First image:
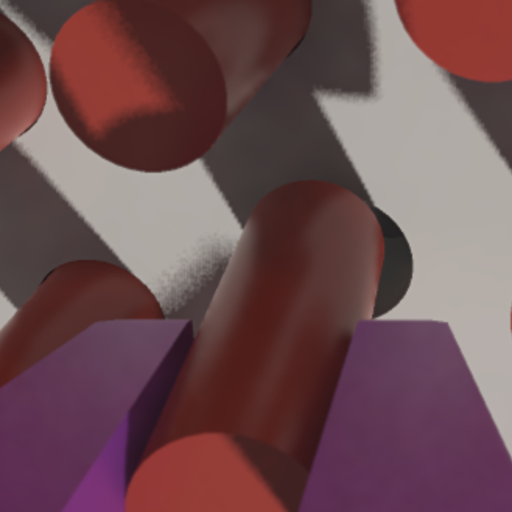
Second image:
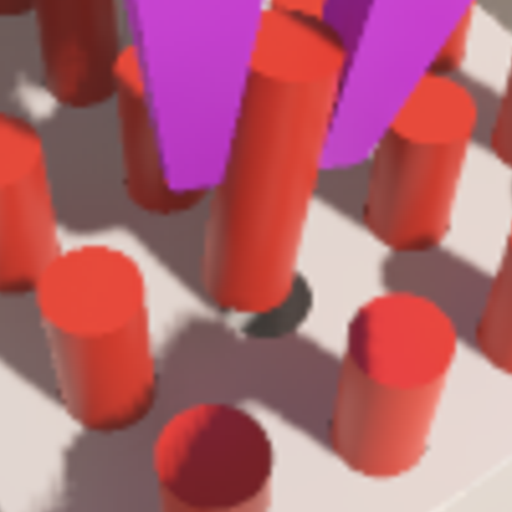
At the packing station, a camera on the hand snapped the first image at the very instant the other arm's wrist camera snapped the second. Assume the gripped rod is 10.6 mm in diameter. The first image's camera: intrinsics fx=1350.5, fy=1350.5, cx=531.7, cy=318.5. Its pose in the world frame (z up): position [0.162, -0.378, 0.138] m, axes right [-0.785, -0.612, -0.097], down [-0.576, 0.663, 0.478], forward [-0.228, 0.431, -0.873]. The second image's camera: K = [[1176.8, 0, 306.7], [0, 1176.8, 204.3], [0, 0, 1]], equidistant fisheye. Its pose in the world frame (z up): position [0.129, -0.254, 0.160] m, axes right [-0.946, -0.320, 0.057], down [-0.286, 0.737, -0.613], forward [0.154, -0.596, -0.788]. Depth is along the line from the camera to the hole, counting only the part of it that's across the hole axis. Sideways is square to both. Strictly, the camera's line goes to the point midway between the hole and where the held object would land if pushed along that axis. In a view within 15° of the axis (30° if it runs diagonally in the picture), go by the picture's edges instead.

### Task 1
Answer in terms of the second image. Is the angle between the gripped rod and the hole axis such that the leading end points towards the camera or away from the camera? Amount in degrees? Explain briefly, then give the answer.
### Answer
Leading end at (246, 276)
30 mm back along its center line: (281, 87)
If it were straight, that would be at (251, 100)
The difference has a component of 15.6 px away from the camera
At about 7.5 px/mm, that's 15.6 / 7.5 = 2.1 mm
Its rear end leans asin(2.1 / 30) = 4° that way, so its leading end points towards the camera
Final answer: towards, 4°
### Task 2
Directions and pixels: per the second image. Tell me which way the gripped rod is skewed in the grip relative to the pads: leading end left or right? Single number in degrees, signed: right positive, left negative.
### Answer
0
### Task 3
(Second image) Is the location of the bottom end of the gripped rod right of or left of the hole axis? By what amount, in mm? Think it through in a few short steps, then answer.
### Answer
Leading end at (246, 276), hole at (265, 298)
Gap along the axis ≈ 2.1 mm
Pushed straight in, it lands at (246, 286)
Its miss has a component of 19.6 px left
Scale that way ≈ 8.51 px/mm
Offset = 19.6 / 8.51 = 2.3 mm
Final answer: left, 2.3 mm
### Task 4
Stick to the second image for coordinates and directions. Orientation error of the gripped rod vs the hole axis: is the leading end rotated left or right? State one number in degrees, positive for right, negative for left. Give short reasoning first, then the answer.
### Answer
Leading end at (246, 276)
30 mm back along its center line: (281, 87)
If it were straight, that would be at (251, 100)
The difference has a component of 29.4 px right
At about 10.3 px/mm, that's 29.4 / 10.3 = 2.9 mm
Its rear end leans asin(2.9 / 30) = 6° that way, so its leading end points left
Final answer: -6
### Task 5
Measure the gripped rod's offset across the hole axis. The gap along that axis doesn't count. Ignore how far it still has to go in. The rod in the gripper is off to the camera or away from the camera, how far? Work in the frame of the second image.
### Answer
Away from the camera, 1.5 mm.
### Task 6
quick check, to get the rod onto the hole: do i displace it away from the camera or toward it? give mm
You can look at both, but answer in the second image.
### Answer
toward the camera, 1.5 mm
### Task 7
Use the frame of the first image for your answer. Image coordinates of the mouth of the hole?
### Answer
(343, 260)
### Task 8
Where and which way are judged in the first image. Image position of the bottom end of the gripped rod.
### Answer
(314, 245)
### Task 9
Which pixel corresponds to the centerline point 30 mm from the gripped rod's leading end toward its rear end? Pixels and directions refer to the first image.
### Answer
(246, 460)
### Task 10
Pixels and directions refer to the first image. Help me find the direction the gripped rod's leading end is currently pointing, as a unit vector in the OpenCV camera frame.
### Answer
[-0.02, -0.45, 0.89]
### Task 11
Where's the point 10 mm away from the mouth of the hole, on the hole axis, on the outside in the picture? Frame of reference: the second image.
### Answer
(268, 248)
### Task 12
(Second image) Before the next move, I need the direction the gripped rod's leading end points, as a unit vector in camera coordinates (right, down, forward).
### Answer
[-0.15, 0.66, 0.74]
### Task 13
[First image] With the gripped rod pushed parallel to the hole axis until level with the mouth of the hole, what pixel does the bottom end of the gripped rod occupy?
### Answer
(320, 233)
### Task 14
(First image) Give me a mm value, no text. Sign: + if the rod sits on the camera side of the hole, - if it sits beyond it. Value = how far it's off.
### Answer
1.2
